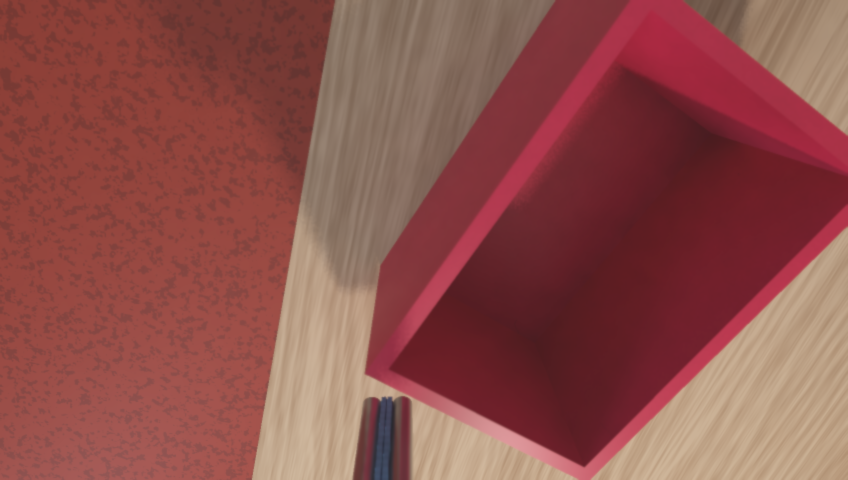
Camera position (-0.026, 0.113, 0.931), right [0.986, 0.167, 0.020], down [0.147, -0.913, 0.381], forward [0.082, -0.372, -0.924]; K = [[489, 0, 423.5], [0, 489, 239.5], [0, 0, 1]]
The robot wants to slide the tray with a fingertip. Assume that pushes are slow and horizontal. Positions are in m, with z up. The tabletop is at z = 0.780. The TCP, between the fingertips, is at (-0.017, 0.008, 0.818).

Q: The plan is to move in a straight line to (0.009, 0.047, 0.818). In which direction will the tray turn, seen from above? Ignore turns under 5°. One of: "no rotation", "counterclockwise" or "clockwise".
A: no rotation
